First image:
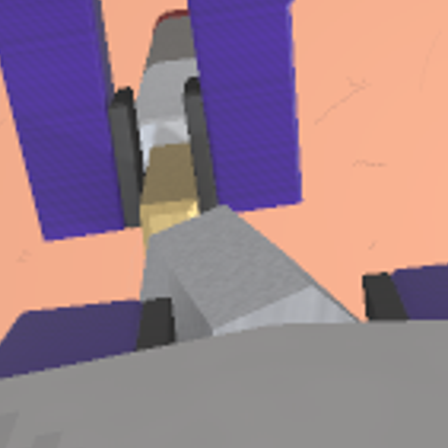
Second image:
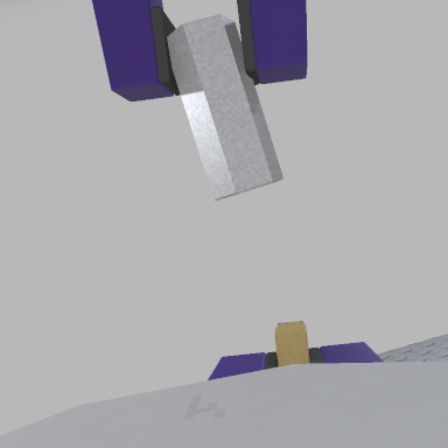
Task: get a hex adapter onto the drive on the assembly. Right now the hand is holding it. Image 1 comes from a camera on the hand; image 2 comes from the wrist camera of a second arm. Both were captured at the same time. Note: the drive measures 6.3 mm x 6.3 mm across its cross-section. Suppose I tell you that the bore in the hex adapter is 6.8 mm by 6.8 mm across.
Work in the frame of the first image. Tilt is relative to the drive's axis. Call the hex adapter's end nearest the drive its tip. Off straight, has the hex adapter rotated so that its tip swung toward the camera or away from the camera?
Away from the camera
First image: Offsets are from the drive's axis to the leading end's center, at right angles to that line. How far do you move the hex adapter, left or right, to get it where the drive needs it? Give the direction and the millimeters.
4 mm left
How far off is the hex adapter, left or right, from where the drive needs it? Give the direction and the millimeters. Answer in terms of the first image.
4 mm right
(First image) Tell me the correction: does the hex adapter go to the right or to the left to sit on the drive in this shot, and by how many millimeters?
To the left, 4 millimeters
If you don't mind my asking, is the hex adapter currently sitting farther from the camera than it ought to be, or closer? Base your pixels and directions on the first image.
closer
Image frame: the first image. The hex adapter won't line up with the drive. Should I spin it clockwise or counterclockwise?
Spin it 16° counterclockwise.
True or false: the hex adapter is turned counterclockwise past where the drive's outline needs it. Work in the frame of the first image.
False
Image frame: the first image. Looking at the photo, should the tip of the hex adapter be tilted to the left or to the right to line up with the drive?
To the right.
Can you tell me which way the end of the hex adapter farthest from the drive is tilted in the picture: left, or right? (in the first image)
Right
